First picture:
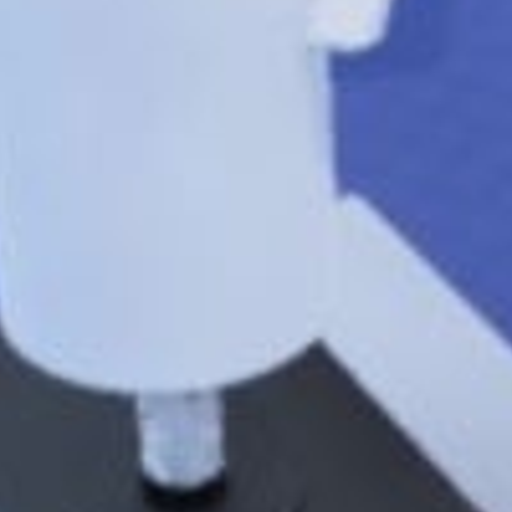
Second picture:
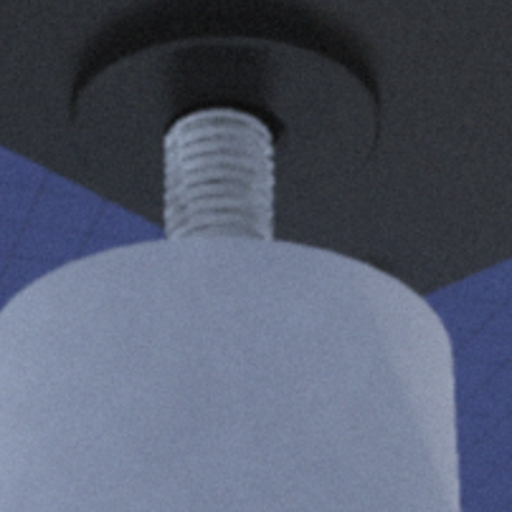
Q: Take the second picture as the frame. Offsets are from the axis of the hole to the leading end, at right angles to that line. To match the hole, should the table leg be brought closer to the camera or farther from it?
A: Farther
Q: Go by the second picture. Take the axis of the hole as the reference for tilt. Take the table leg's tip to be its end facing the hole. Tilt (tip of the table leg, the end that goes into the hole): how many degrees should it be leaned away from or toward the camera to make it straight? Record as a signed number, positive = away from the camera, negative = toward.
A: -4.1°
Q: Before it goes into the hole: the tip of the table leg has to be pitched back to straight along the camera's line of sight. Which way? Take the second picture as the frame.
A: Toward the lens
